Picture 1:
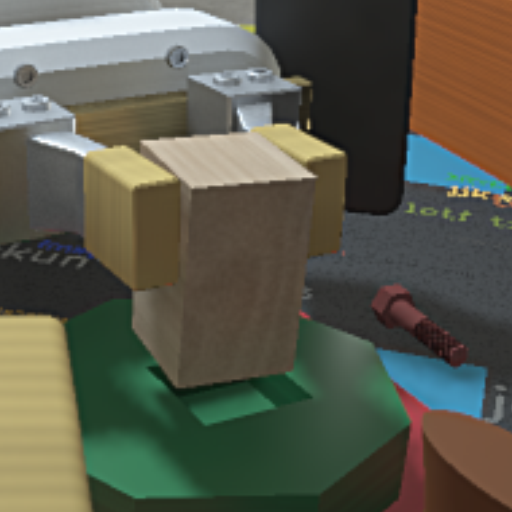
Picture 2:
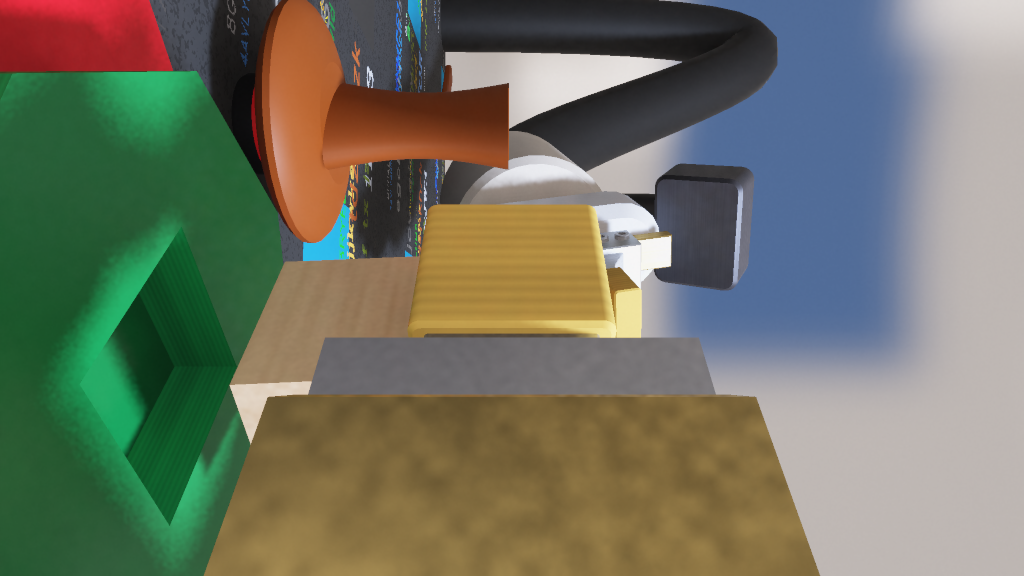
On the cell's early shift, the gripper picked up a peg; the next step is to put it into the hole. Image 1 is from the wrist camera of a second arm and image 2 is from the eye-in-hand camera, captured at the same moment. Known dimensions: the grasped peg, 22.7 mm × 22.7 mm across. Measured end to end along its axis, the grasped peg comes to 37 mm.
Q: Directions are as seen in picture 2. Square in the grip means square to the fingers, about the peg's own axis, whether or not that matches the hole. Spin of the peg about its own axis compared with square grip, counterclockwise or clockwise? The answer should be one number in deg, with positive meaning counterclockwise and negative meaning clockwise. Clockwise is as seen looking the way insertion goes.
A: -6
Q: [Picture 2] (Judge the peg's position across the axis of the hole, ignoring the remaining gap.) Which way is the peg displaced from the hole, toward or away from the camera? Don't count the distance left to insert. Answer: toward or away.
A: away
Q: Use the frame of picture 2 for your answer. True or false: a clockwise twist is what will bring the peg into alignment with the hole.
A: False
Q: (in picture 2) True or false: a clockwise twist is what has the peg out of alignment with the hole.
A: True
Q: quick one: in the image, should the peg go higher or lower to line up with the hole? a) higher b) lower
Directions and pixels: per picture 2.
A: a
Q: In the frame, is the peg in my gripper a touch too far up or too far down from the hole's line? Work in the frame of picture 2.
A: down
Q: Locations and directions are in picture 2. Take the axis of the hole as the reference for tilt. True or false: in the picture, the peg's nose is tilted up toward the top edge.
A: False
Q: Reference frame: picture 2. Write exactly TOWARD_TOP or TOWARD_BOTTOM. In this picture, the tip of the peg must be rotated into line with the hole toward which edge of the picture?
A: TOWARD_TOP
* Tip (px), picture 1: [210, 348]
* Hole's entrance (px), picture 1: [228, 382]
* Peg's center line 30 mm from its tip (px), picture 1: [223, 197]
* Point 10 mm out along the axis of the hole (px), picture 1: [231, 335]
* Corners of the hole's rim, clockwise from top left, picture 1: [146, 367], [249, 344], [313, 397], [205, 425]
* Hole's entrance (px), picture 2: [175, 373]
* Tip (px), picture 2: [282, 389]
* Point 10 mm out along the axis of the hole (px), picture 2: [264, 373]
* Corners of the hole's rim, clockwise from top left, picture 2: [181, 226], [236, 366], [169, 526], [79, 384]
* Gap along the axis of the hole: 9.9 mm
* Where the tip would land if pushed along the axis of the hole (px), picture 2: [201, 389]
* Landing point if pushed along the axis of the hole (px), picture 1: [208, 395]
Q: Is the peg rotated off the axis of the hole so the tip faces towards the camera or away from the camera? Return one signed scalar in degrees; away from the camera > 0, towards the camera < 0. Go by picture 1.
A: 2
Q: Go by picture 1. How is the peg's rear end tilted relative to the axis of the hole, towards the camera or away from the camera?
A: Towards
